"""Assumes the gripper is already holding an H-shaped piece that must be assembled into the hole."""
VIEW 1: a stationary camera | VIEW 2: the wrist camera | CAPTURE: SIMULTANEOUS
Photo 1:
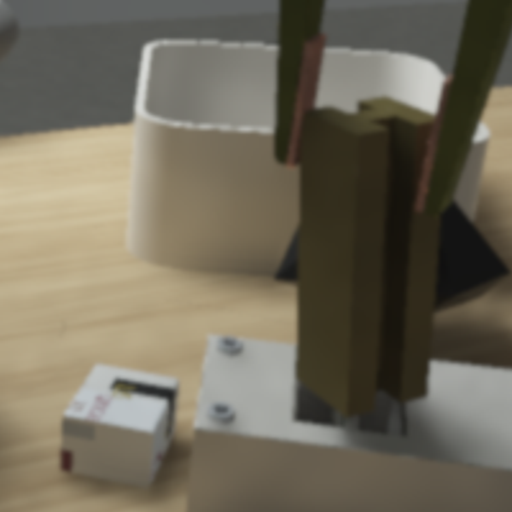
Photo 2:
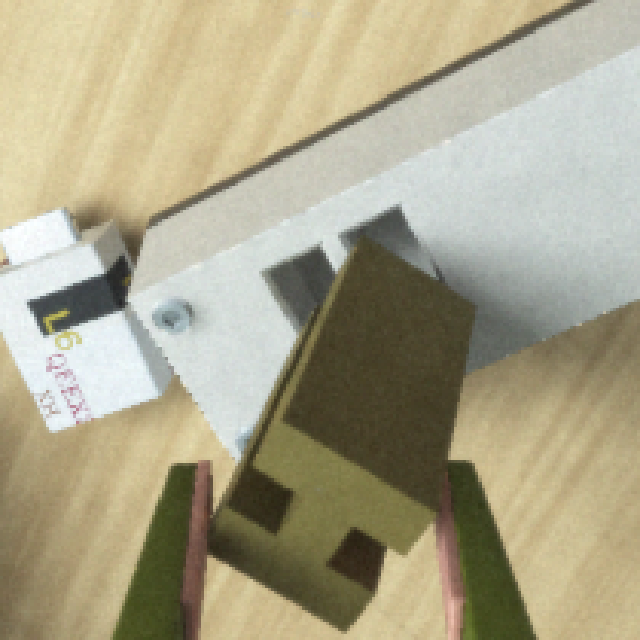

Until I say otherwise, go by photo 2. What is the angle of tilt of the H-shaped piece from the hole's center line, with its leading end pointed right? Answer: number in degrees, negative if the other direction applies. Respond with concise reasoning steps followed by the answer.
Leading end at (384, 322)
50 mm back along its center line: (333, 474)
If it were straight, that would be at (394, 505)
The difference has a component of 58.7 px left
At about 7.88 px/mm, that's 58.7 / 7.88 = 7.4 mm
Its back end leans asin(7.4 / 50) = 9° that way, so its leading end points right
Answer: 9
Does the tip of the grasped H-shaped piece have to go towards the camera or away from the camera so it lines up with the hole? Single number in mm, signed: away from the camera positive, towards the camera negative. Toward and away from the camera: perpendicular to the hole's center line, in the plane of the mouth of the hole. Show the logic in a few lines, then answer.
Photo 2: leading end at (384, 322), hole at (366, 302)
Photo 1: leading end at (360, 387), hole at (349, 395)
Let g be the gap along the axis, d the offset away from photo 2's camera, and s the offset to the right in photo 2
s ≈ 2.7 mm
In photo 2 it looks 3.2 mm out along the axis: 0.45 g + 0.89 d - 0.01 s = 3.2
In photo 1 it looks 2.2 mm out along the axis: 0.81 g - 0.56 d - 0.19 s = 2.2
Solving: g = 4.3 mm, d = 1.4 mm
Answer: -1.4
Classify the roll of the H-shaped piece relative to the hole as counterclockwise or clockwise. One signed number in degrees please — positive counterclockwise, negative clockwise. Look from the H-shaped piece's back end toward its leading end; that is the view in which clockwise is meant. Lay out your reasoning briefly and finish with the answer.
Across its leading end, its midline runs from (328, 287) to (440, 357)
Matched to the hole, that would run from (355, 264) to (413, 378)
So it's rolled about 33° counterclockwise
Answer: 33
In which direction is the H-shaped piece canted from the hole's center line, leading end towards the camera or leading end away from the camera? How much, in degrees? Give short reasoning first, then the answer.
Leading end at (384, 322)
50 mm back along its center line: (333, 474)
If it were straight, that would be at (394, 505)
The difference has a component of 29.6 px towards the camera
At about 6.48 px/mm, that's 29.6 / 6.48 = 4.6 mm
Its back end leans asin(4.6 / 50) = 5° that way, so its leading end points away from the camera
Answer: 5° away
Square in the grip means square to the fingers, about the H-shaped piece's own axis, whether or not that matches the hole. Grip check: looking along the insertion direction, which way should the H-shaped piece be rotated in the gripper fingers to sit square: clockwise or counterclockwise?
Counterclockwise
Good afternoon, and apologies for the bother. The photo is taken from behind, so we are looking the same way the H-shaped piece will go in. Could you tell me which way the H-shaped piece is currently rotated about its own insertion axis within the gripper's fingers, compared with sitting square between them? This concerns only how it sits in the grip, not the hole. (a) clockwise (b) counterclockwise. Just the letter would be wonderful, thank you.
a
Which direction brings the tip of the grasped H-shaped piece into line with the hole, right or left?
left
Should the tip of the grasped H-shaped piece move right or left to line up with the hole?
left
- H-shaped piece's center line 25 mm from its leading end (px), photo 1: (364, 286)
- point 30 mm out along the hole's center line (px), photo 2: (369, 399)
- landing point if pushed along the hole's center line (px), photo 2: (384, 309)
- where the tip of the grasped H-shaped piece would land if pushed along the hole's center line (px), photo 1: (357, 402)
